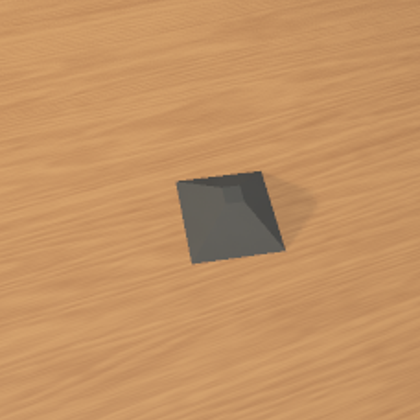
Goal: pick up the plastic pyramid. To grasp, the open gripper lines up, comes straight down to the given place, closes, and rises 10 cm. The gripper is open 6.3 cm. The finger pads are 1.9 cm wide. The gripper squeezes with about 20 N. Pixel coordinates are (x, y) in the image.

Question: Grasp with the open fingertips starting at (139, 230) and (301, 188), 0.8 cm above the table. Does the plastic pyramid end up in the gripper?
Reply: No
